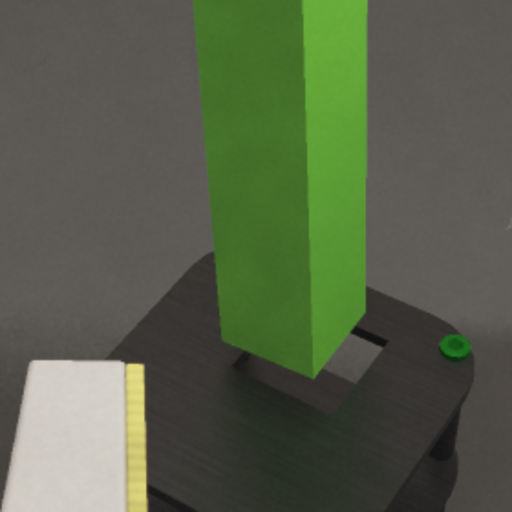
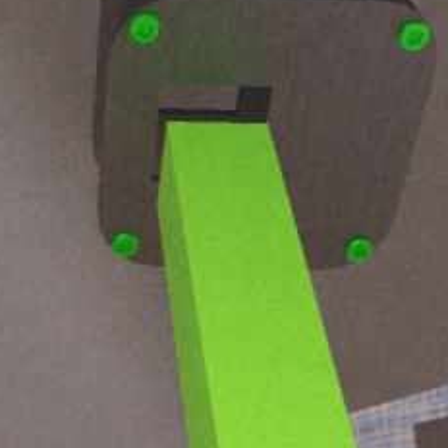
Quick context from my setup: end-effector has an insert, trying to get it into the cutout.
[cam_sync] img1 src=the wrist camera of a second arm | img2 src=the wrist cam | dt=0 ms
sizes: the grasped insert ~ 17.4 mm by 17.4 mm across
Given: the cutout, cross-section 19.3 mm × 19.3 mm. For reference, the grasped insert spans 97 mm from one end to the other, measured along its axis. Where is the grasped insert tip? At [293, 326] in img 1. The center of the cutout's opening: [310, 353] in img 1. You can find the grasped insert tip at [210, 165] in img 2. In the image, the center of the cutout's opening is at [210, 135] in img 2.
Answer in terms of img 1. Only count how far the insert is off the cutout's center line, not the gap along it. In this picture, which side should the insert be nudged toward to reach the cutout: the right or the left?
It should be nudged toward the right.

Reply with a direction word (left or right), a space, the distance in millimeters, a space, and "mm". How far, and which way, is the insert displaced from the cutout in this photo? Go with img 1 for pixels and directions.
left 2.9 mm

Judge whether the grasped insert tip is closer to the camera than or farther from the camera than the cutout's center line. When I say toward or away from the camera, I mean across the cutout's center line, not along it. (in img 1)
farther

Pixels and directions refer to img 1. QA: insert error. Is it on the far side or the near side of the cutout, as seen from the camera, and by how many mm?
Far side, 1.6 mm

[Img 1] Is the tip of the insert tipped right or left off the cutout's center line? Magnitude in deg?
3° right

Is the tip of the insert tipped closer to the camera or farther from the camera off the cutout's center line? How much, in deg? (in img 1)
1° closer

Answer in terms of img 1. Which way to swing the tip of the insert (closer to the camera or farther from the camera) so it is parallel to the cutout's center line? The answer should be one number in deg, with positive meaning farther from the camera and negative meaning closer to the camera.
+1
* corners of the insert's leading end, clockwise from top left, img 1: [275, 277], [365, 312], [313, 379], [221, 340]
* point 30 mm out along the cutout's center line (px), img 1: [316, 222]
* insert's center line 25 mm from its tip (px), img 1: [289, 213]
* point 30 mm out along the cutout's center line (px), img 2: [231, 228]
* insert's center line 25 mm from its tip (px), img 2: [228, 253]
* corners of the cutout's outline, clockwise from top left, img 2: [161, 83], [272, 86], [255, 184], [151, 181]
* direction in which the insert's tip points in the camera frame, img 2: [-0.01, -0.71, 0.71]
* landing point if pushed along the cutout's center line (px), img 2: [207, 152]
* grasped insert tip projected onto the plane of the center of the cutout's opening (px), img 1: [293, 345]
